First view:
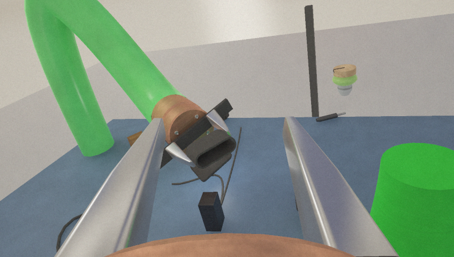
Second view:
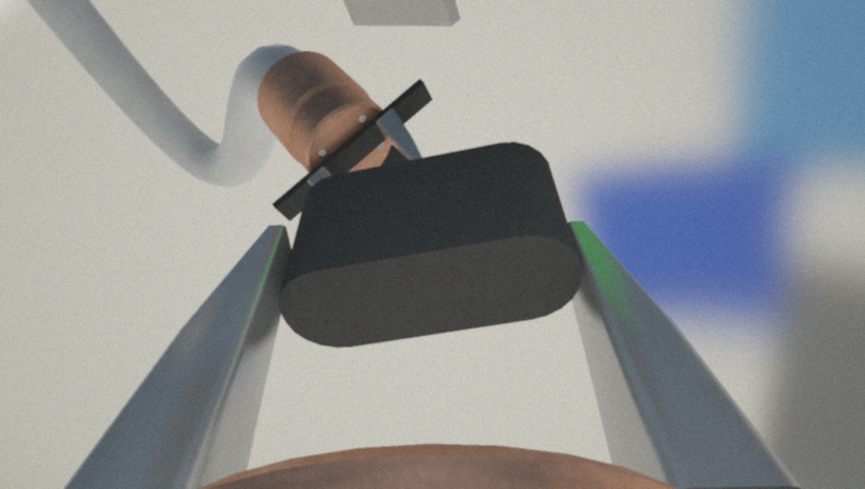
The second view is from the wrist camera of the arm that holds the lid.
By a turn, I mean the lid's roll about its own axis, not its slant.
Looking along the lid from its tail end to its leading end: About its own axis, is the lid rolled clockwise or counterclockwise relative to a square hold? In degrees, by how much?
Counterclockwise, 12°

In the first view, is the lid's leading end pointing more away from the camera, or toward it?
Toward
